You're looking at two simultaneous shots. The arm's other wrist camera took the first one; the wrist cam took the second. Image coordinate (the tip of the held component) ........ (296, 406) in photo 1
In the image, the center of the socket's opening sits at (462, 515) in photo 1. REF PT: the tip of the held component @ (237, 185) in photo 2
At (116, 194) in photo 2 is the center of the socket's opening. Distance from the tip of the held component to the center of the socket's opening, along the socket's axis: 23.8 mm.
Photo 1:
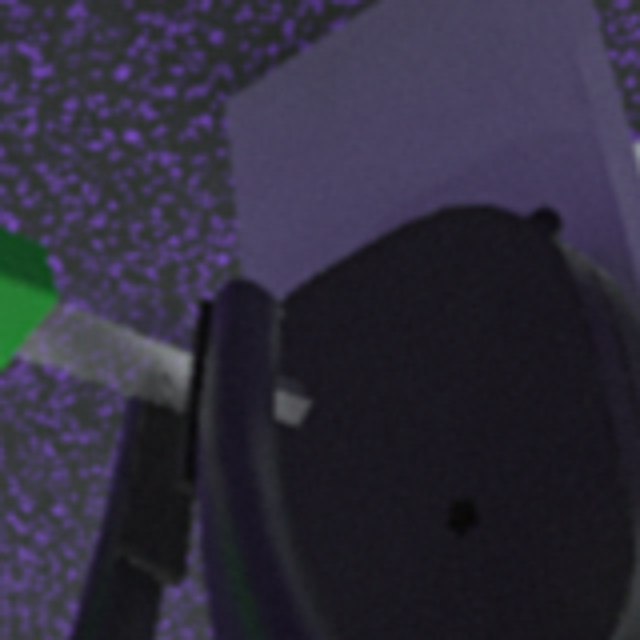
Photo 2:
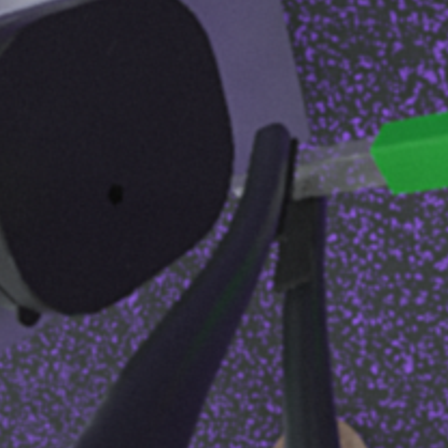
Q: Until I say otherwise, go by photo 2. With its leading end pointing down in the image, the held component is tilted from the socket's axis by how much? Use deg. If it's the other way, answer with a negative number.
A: +7
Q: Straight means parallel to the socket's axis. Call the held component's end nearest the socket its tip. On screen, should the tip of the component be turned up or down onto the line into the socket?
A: up
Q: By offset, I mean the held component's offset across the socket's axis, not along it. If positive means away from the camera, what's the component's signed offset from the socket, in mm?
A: +2.9 mm
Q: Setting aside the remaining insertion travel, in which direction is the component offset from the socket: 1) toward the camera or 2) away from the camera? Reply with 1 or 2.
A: 2
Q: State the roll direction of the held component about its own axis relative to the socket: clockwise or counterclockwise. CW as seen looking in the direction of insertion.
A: counterclockwise
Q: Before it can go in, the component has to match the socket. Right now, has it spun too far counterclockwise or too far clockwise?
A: counterclockwise
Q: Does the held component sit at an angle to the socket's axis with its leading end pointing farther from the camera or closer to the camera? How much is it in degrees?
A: farther, 3°
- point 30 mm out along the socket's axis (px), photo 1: (252, 415)
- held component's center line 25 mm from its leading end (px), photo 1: (63, 321)
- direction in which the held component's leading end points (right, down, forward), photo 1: [0.73, 0.38, 0.57]
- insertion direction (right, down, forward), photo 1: [0.64, 0.44, 0.62]
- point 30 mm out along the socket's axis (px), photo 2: (257, 192)
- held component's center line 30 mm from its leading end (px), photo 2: (395, 158)
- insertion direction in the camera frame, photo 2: [-0.86, 0.10, 0.49]
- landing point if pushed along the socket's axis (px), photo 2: (128, 187)
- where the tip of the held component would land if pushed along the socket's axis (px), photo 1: (457, 485)
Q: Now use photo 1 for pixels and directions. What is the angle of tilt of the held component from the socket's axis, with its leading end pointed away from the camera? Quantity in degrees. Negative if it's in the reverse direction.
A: -5
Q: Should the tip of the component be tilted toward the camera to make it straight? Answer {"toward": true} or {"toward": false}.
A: {"toward": false}
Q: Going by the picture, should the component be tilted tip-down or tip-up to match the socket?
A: tip-down
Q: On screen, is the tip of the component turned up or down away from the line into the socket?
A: up
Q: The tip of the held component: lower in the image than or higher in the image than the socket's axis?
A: higher
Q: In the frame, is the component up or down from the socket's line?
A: It's up from the line in the frame.
